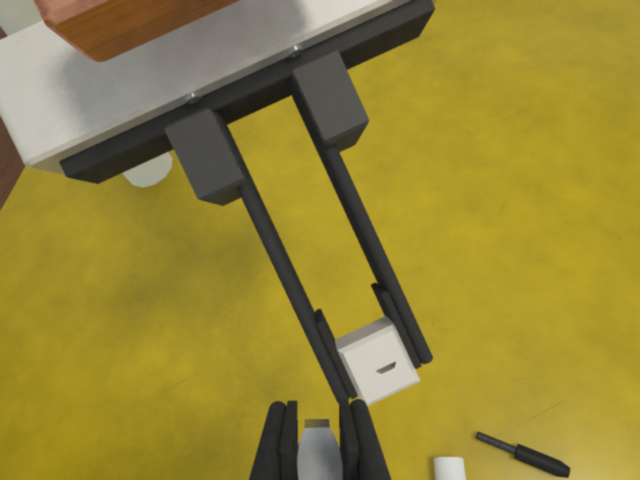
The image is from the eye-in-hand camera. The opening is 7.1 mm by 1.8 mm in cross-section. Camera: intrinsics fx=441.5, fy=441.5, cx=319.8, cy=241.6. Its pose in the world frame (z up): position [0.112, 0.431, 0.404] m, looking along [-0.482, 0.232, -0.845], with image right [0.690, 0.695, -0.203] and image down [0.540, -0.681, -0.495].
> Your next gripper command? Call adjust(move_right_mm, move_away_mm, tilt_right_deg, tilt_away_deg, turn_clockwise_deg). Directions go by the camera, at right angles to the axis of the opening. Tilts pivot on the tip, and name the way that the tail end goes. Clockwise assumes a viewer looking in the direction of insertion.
adjust(24.2, -3.4, 0, -1, -25)
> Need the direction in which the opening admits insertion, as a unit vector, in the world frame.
[-0.50, 0.22, -0.84]
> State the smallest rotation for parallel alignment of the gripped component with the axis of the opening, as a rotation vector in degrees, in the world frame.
[0, -1, 0]
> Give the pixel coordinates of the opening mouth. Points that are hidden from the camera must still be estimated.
[386, 368]
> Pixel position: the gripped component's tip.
[316, 421]
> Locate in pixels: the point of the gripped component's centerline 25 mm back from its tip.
[319, 470]
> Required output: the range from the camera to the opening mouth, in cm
14.7 cm
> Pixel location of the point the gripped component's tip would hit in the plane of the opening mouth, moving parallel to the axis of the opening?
[316, 400]
